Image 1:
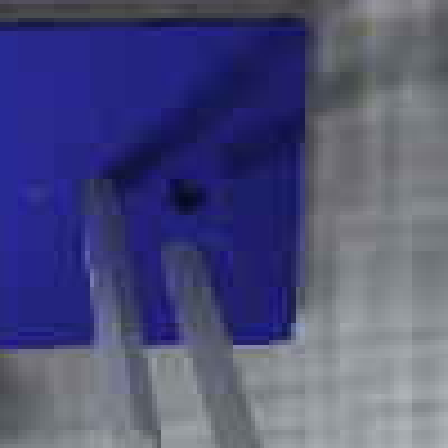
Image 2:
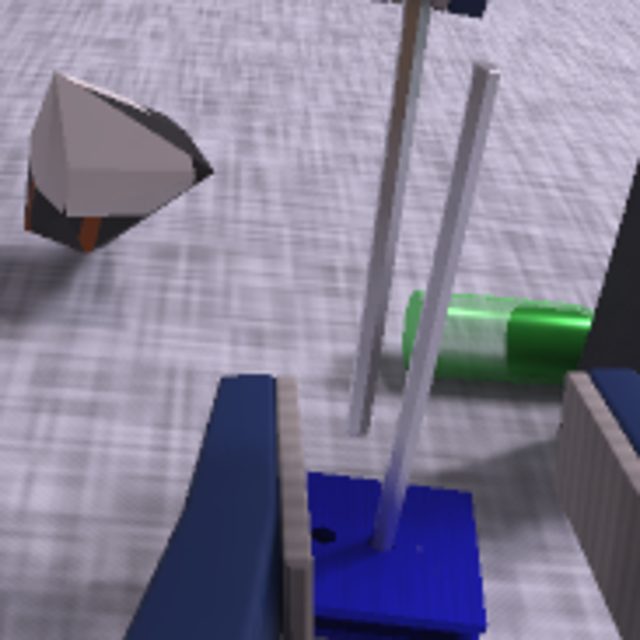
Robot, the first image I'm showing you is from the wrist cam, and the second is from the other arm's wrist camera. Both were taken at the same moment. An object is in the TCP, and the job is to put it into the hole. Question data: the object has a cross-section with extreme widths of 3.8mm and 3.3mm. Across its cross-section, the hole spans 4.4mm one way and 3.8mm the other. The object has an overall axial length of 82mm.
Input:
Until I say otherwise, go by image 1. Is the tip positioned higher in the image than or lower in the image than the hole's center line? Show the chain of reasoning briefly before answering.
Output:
Tip at (179, 256), hole at (187, 193)
Gap along the axis ≈ 18.9 mm
Pushed straight in, it lands at (166, 212)
Its miss has a component of 19.6 px toward the bottom of the picture
Scale that way ≈ 9.9 px/mm
Offset = 19.6 / 9.9 = 2.0 mm
So: lower
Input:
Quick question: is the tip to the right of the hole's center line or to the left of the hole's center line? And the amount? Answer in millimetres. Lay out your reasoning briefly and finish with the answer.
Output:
Tip at (179, 256), hole at (187, 193)
Gap along the axis ≈ 18.9 mm
Pushed straight in, it lands at (166, 212)
Its miss has a component of 21.0 px to the left
Scale that way ≈ 9.62 px/mm
Offset = 21.0 / 9.62 = 2.2 mm
So: left, 2.2 mm
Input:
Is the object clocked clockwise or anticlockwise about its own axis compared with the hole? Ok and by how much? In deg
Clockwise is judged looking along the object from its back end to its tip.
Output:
Hard to tell from this view: somewhere between 4 degrees anticlockwise and 33 degrees anticlockwise. I'd look again from closer, or from another side.
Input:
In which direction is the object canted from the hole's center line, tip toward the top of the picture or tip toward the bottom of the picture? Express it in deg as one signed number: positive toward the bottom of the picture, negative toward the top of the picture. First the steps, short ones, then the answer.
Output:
Tip at (179, 256)
30 mm back along its center line: (218, 384)
If it were straight, that would be at (207, 348)
The difference has a component of 37.3 px toward the bottom of the picture
At about 12.49 px/mm, that's 37.3 / 12.49 = 3.0 mm
Its back end leans asin(3.0 / 30) = 6° that way, so its tip points toward the top of the picture
So: -6
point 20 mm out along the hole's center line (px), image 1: (204, 237)
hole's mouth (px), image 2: (322, 535)
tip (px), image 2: (356, 431)
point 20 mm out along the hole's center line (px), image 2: (342, 431)
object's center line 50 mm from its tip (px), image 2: (404, 100)
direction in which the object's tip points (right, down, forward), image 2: [-0.10, 0.84, 0.54]
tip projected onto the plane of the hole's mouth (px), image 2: (337, 529)
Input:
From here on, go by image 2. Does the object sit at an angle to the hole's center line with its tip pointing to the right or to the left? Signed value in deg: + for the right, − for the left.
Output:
2
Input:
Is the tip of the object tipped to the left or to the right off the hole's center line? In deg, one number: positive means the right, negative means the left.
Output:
2
